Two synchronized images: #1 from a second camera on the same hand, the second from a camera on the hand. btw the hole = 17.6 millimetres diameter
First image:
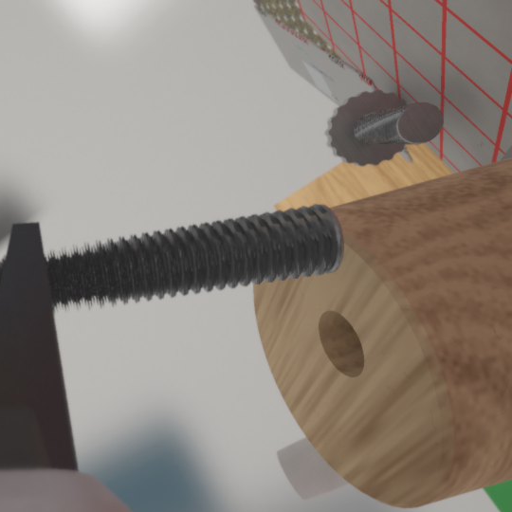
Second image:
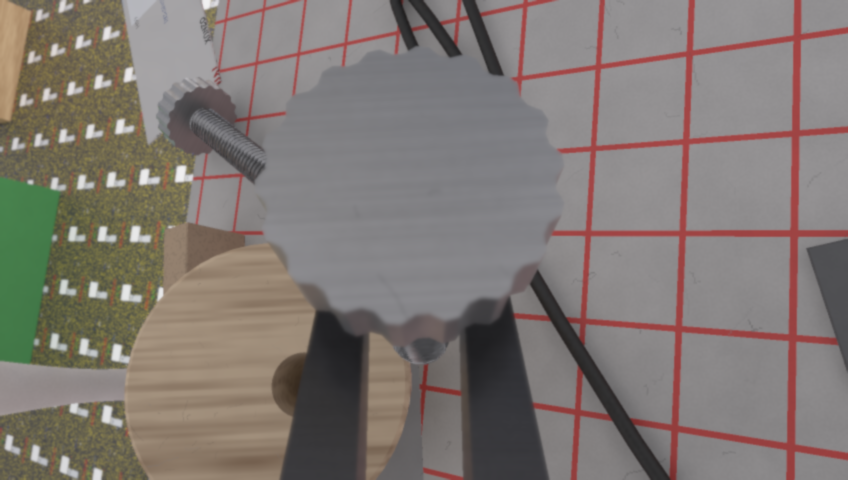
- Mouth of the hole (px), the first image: [340, 343]
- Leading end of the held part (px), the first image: [326, 238]
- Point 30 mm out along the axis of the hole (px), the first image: [228, 375]
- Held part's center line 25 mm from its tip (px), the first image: [212, 256]
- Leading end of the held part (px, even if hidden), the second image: [420, 335]
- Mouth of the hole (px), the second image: [303, 385]
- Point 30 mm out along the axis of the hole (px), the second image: [280, 386]
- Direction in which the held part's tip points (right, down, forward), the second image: [0.02, 0.36, 0.93]
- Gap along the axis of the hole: 7.3 mm
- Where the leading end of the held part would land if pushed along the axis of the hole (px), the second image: [420, 337]
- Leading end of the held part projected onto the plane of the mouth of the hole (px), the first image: [357, 229]
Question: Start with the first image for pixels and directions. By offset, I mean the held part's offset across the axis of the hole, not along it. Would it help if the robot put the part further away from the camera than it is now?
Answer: Yes
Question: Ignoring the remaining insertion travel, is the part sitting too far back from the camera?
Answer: No.
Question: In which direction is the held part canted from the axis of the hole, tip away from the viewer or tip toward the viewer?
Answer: Toward
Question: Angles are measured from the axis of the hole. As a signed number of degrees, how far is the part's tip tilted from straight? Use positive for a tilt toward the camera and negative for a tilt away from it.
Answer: +5°
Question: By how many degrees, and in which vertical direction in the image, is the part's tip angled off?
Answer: 7° down
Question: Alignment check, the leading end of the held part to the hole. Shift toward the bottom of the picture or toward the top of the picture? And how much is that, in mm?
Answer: Down, 24.4 mm
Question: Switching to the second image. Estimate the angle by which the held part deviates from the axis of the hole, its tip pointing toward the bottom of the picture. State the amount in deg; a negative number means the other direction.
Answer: 8
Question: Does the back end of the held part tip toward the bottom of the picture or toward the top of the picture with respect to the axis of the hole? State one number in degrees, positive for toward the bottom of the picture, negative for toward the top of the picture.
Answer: -8
